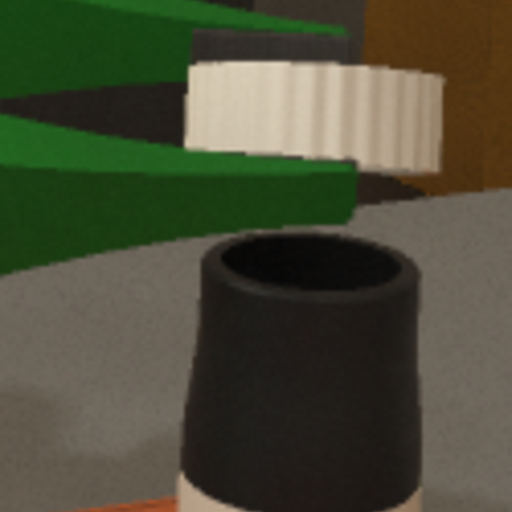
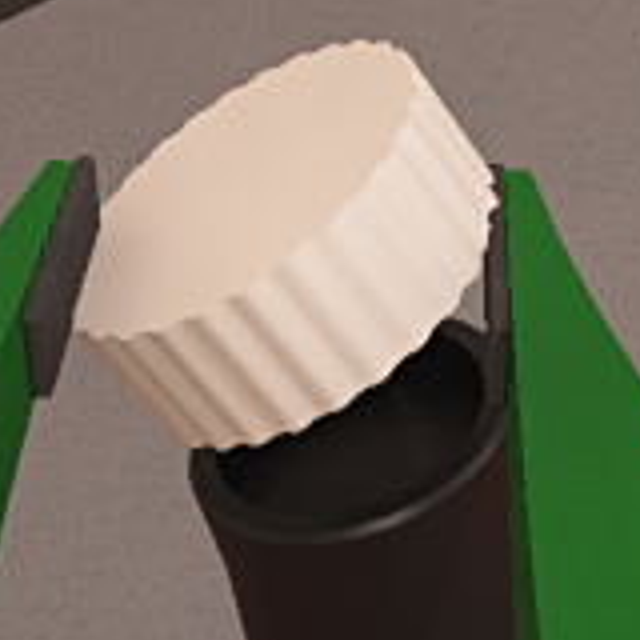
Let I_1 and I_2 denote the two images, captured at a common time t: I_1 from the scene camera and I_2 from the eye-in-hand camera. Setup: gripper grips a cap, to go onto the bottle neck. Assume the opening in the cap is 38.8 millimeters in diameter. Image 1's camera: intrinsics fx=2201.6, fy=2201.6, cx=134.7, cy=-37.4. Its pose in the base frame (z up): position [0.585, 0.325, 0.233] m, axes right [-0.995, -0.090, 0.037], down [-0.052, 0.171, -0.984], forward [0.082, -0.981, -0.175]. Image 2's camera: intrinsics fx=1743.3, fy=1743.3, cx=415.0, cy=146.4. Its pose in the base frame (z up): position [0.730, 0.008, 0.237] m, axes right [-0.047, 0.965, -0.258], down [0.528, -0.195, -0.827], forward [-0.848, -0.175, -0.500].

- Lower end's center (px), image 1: (311, 166)
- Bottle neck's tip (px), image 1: (310, 262)
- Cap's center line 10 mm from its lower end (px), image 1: (313, 107)
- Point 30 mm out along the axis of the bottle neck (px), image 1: (320, 91)
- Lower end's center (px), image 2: (322, 290)
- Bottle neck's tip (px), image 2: (348, 414)
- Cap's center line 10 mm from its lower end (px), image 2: (268, 222)
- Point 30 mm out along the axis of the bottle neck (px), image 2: (266, 192)
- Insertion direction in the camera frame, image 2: [0.26, 0.83, 0.50]
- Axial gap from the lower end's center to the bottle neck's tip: 17.4 mm
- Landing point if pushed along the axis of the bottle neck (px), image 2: (367, 415)
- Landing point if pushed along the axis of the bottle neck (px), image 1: (306, 265)
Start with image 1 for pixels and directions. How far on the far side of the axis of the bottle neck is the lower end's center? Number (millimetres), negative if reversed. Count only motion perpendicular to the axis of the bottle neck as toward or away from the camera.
-2.3
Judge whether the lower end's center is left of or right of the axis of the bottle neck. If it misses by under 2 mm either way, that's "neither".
neither
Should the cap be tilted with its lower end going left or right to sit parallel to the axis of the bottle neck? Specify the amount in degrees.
1 deg left
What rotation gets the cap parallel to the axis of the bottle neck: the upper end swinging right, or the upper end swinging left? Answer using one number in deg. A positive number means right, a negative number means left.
1
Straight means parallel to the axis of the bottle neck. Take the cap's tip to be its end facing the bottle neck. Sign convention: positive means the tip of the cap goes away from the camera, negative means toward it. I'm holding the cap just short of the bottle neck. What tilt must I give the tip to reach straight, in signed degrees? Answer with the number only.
17
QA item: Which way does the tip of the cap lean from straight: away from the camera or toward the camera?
The tip leans 17° toward the camera.
